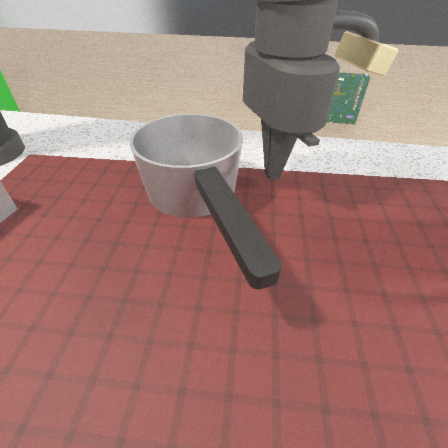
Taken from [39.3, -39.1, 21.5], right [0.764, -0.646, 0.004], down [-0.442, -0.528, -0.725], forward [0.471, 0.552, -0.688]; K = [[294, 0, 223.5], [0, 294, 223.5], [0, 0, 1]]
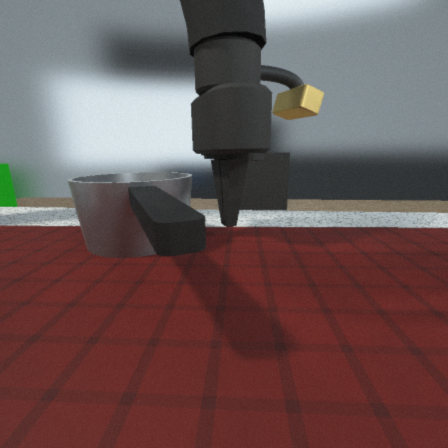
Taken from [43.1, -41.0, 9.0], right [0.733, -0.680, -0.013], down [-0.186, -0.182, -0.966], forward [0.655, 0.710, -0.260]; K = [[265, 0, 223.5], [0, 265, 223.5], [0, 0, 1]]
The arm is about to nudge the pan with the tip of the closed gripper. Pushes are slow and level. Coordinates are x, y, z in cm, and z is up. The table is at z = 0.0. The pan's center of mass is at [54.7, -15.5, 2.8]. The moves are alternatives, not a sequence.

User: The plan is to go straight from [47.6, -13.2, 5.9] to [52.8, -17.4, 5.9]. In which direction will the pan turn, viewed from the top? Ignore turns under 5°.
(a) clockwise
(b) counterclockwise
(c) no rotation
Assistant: b

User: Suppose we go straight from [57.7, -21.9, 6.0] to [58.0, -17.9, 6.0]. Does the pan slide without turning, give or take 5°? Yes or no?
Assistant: No

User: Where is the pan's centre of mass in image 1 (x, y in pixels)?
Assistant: [192, 173]
